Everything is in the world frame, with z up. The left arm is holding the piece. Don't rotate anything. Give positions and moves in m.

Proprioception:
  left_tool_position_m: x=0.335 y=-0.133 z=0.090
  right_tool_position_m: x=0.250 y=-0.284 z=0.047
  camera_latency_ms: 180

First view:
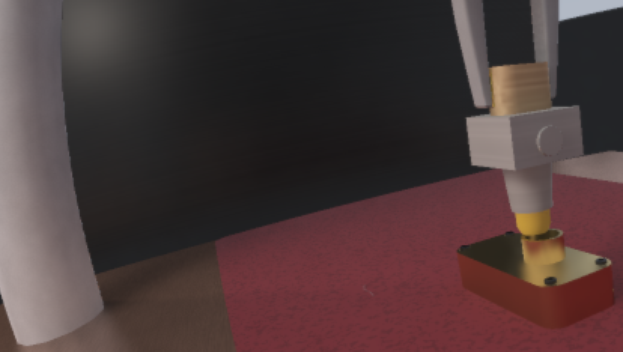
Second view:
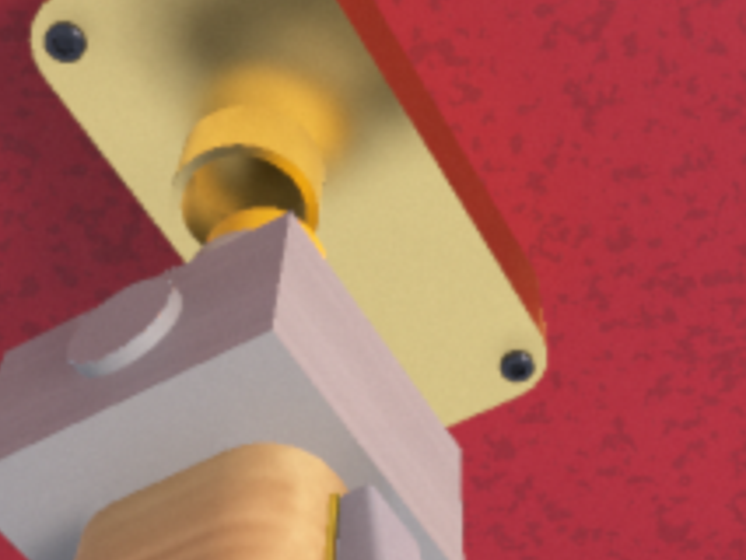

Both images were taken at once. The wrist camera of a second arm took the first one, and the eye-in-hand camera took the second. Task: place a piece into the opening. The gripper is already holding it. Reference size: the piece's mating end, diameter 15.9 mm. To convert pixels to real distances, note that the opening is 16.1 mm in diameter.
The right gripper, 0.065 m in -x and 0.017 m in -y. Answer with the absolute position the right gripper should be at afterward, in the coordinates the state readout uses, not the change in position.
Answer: x=0.185 y=-0.301 z=0.047
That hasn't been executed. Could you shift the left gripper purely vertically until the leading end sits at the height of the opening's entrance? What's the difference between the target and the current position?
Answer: x=0.000 y=0.000 z=-0.001
